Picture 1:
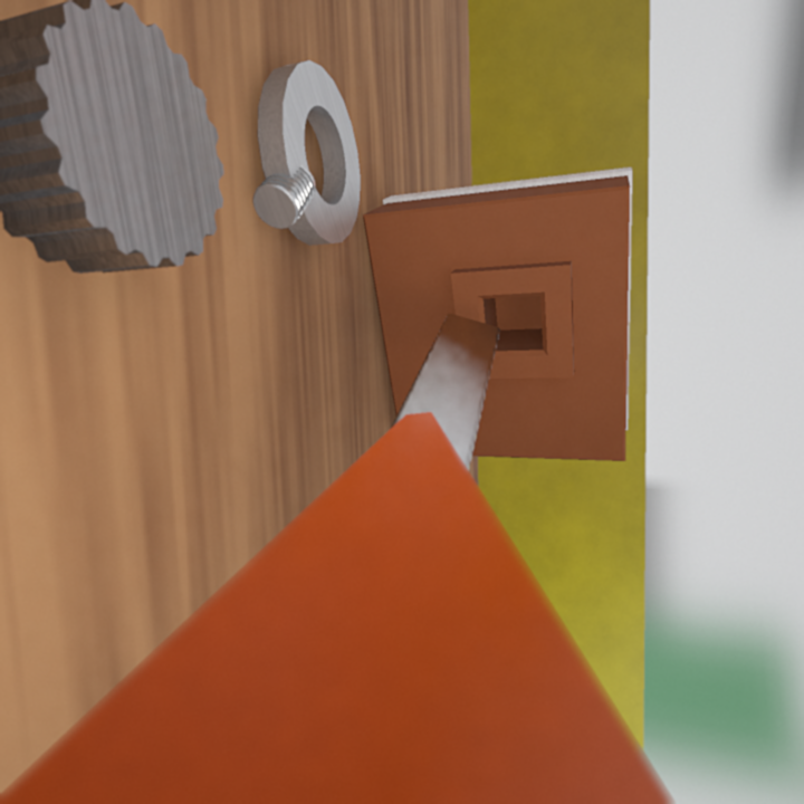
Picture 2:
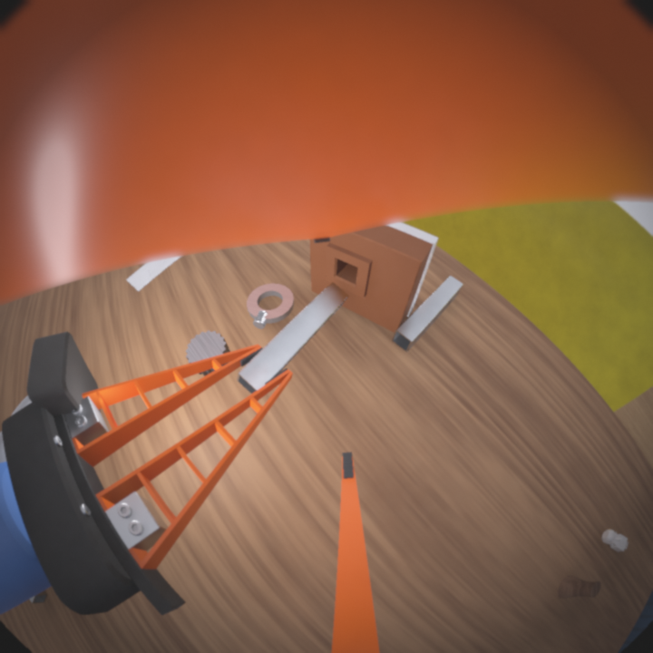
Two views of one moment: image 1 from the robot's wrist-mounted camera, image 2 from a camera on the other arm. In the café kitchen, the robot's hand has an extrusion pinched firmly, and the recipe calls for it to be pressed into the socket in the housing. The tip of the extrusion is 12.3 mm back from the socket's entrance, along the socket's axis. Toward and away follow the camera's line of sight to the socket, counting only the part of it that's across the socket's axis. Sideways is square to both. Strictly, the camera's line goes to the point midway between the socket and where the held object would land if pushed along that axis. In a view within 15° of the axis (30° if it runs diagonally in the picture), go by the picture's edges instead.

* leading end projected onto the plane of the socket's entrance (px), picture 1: (475, 330)

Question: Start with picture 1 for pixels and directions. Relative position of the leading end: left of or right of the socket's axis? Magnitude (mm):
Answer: left, 9.0 mm

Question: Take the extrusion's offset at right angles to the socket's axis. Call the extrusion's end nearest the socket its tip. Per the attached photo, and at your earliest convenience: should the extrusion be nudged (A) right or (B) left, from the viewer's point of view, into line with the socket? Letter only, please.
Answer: A
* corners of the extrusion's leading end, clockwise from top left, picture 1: (447, 312), (501, 327), (485, 377), (433, 361)

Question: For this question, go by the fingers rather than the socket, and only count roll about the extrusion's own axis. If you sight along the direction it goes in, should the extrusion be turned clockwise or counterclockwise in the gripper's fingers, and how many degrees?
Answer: Counterclockwise, 21 degrees
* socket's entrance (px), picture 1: (512, 326)
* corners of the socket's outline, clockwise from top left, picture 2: (336, 259), (356, 268), (354, 285), (335, 276)

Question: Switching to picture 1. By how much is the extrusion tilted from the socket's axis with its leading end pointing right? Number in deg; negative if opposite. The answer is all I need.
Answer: -4
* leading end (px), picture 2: (336, 294)
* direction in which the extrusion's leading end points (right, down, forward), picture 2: [0.55, -0.61, 0.57]
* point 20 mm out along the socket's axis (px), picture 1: (501, 351)
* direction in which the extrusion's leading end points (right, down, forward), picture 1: [0.22, -0.43, 0.87]
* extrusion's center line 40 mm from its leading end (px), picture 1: (443, 410)
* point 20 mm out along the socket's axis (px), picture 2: (329, 289)
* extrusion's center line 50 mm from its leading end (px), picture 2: (291, 340)

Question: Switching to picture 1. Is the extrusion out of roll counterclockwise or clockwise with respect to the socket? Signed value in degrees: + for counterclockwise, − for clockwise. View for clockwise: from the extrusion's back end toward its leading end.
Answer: -21

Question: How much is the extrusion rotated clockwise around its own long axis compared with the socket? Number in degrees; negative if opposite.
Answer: +21
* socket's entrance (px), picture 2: (345, 272)
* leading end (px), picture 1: (466, 345)

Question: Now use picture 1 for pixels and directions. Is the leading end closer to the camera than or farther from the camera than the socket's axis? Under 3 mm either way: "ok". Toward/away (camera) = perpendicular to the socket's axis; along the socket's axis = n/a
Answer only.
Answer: farther
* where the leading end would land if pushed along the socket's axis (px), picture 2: (345, 284)
